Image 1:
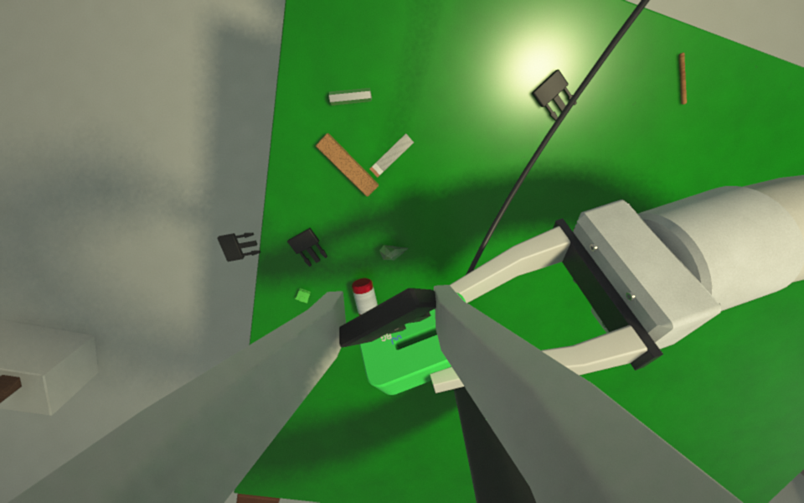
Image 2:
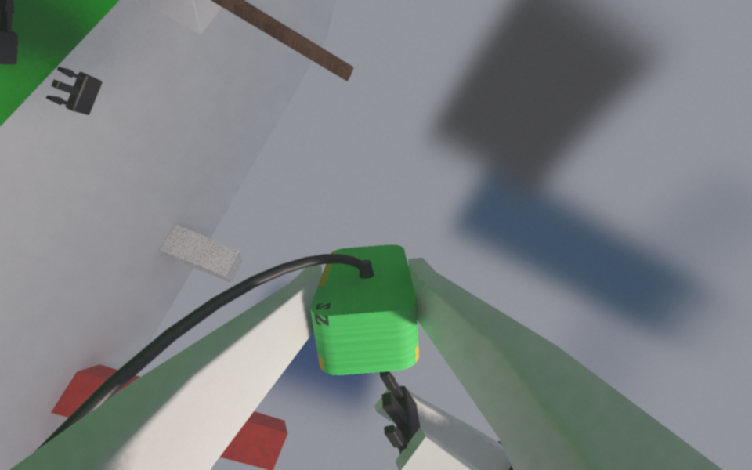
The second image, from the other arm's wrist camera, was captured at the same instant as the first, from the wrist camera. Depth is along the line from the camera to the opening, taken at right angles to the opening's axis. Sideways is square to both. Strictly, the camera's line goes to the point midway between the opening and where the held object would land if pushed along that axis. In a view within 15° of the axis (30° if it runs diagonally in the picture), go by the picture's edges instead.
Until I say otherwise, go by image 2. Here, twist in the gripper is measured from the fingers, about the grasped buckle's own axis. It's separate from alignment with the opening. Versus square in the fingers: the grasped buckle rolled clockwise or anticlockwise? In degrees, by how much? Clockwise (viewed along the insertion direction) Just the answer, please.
22° anticlockwise
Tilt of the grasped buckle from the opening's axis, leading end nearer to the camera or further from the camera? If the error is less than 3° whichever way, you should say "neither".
Nearer
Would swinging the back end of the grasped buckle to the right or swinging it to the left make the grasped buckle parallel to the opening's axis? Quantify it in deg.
18° left
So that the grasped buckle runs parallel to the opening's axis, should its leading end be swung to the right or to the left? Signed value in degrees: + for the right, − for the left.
18
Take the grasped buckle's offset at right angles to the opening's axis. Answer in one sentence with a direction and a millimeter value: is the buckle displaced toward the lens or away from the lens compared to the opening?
It is displaced 7.1 mm toward the lens.
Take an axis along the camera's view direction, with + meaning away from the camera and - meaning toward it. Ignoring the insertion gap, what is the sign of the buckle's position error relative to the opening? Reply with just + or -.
-
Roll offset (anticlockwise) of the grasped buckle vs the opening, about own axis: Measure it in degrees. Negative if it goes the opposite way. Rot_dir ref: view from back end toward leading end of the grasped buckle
1
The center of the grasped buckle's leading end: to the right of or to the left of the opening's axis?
Right
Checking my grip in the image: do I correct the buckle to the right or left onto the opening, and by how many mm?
Left, 3.4 mm
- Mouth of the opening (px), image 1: (422, 335)
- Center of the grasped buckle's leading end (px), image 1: (423, 314)
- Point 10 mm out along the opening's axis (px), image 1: (418, 329)
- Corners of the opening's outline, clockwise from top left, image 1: (393, 341), (448, 320), (451, 329), (396, 350)
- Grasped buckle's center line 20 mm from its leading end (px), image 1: (404, 316)
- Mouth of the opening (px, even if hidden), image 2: (371, 326)
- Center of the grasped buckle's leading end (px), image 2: (386, 399)
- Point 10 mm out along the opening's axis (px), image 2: (373, 346)
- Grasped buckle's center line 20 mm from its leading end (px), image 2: (400, 417)
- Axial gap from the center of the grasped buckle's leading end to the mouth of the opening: 33.1 mm
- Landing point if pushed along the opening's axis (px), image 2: (380, 335)
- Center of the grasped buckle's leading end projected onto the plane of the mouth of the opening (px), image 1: (436, 337)
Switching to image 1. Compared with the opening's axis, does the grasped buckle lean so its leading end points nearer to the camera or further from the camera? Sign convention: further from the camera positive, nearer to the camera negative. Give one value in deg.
14
